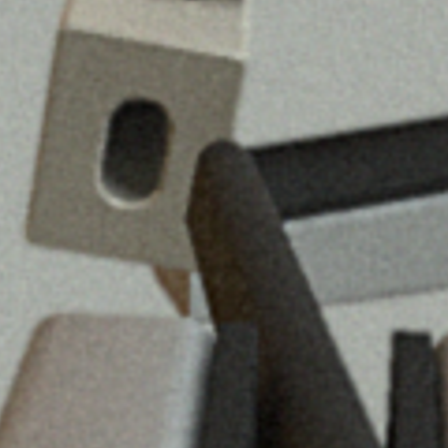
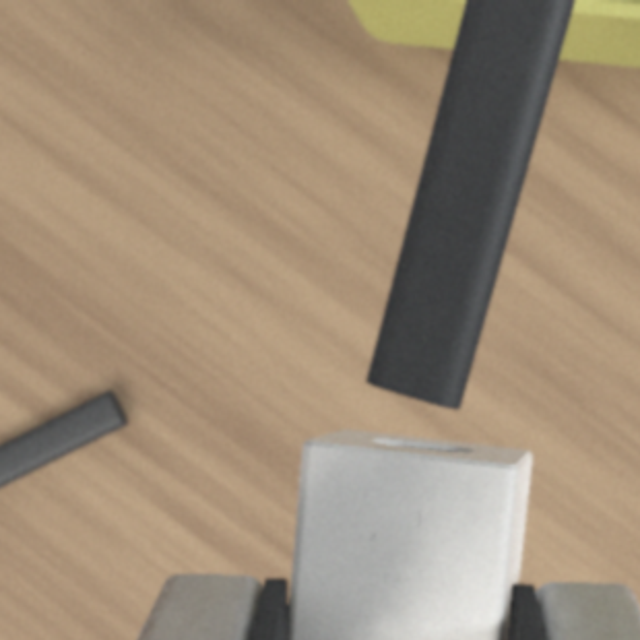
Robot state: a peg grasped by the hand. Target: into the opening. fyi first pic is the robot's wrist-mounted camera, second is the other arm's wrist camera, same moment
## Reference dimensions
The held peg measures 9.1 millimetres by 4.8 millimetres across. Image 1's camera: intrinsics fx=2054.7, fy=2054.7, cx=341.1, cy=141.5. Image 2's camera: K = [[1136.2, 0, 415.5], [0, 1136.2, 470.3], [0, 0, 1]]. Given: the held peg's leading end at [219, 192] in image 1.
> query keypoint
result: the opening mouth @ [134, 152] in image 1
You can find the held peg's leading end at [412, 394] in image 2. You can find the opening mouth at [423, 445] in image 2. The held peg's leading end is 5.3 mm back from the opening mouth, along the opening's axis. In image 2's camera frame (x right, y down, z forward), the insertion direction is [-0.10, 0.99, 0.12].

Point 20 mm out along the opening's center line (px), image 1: [122, 248]
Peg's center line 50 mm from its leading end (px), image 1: [283, 377]
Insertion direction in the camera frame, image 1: [-0.05, -0.36, 0.93]
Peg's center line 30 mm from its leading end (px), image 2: [504, 60]
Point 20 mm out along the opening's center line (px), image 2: [443, 239]
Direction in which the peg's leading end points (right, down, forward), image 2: [-0.26, 0.94, 0.20]
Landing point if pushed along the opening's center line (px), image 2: [407, 452]
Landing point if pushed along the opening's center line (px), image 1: [219, 169]

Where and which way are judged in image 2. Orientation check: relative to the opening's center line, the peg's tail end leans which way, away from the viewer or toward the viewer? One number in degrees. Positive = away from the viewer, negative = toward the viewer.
-4.8

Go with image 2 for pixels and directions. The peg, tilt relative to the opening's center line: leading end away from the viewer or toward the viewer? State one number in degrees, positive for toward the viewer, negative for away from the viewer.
-4.8

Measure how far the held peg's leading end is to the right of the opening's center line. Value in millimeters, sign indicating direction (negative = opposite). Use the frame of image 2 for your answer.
-1.4

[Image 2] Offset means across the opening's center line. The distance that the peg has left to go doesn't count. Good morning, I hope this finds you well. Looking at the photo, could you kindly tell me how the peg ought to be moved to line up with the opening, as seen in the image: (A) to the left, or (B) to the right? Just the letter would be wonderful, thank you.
B

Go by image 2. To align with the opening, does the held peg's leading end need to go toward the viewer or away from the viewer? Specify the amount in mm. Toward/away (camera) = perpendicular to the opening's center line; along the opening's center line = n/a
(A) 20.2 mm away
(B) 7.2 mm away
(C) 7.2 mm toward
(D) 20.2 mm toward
B

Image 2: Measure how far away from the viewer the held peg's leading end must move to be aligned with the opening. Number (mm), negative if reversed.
7.2

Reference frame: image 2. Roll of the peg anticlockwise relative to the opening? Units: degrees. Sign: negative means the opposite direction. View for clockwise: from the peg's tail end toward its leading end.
-0.9

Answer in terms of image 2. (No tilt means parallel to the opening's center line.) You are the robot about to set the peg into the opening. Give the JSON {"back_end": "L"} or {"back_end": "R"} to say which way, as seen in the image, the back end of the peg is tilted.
{"back_end": "R"}

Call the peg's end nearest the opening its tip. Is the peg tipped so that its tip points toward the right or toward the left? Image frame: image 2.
Its tip points toward the left.

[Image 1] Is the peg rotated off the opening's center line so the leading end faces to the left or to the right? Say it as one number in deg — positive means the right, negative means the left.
-4.0

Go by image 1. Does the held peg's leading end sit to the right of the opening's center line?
Yes

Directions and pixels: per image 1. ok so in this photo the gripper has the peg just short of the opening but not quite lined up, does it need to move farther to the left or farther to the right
farther to the left
